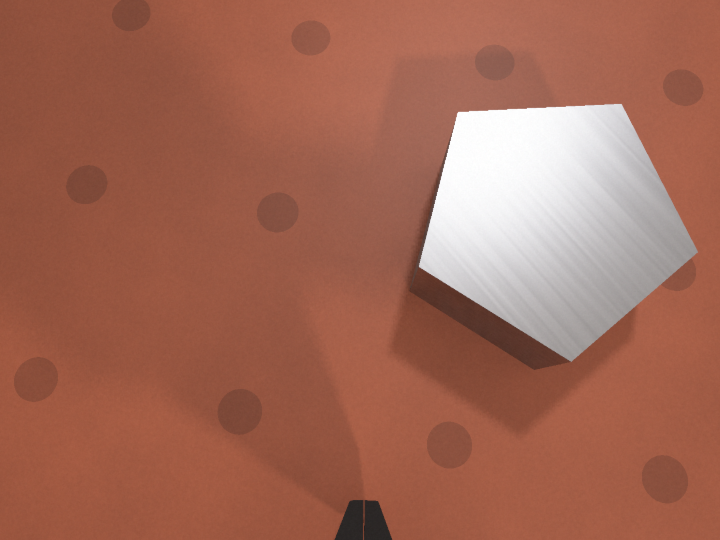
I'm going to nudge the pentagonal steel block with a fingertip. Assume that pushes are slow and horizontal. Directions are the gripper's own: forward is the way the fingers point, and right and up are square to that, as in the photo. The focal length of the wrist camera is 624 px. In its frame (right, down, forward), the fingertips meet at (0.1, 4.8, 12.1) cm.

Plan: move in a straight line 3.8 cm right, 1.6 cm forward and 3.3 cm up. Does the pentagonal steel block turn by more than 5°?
Yes.
